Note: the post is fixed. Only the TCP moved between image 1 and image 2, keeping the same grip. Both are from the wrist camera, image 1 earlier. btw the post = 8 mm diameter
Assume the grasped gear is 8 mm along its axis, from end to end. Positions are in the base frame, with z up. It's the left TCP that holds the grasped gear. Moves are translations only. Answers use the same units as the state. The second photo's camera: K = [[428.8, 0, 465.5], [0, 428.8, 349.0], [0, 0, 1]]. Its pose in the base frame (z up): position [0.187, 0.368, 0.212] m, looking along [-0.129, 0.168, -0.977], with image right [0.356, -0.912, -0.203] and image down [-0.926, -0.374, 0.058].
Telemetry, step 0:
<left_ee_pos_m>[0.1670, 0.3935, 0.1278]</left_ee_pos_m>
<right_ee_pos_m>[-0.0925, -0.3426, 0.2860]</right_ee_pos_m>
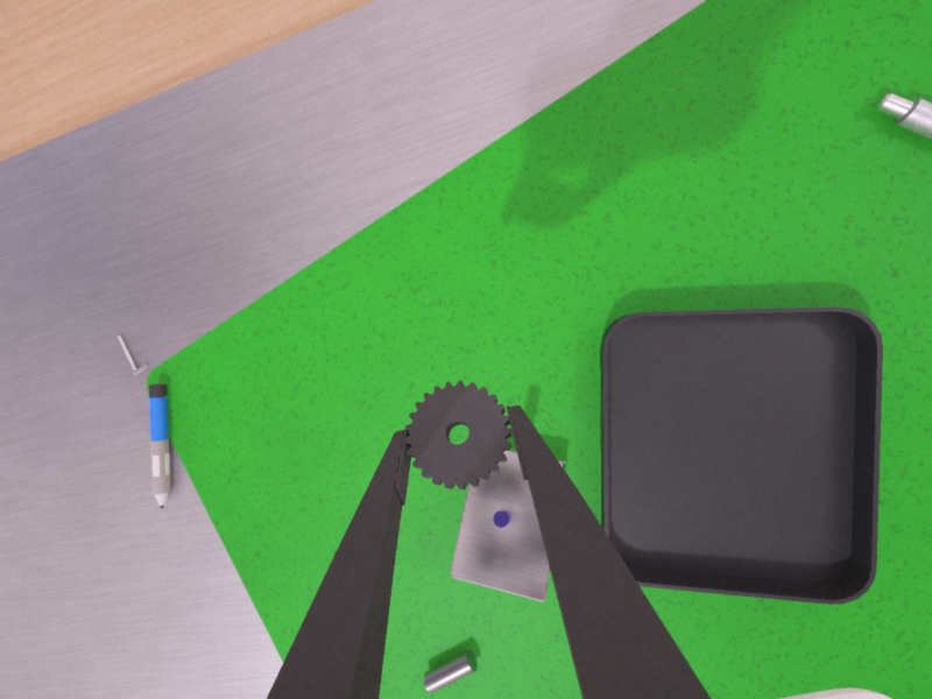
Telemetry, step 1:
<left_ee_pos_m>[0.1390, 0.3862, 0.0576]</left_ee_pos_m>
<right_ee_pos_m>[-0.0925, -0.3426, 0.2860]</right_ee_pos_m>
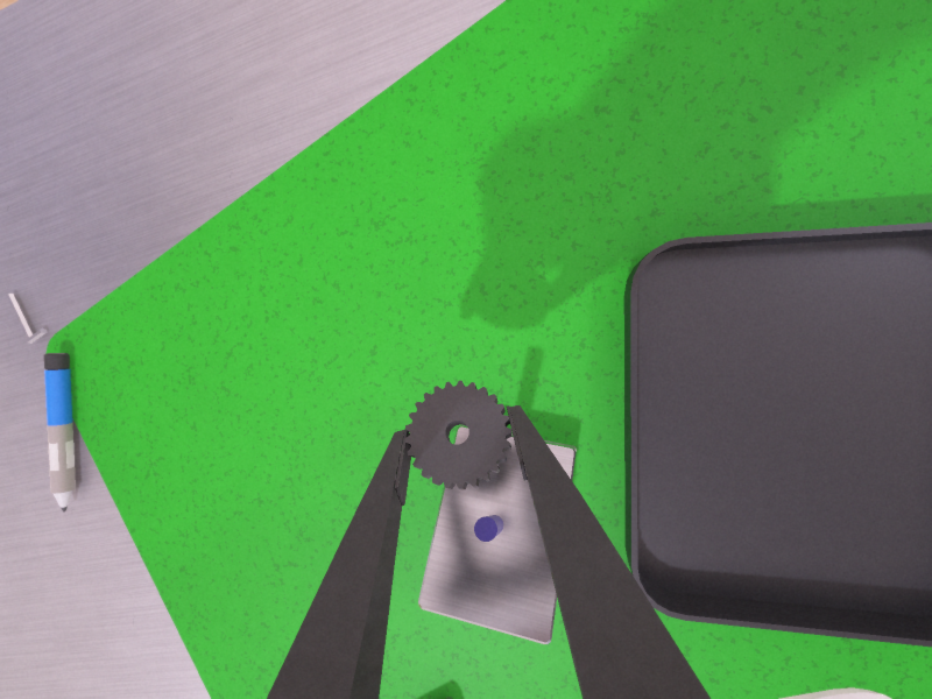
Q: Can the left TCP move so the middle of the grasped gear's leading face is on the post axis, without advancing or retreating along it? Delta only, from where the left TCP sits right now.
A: [-0.0223, -0.0206, 0.0117]

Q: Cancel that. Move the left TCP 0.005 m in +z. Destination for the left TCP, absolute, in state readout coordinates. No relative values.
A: [0.1390, 0.3862, 0.0626]
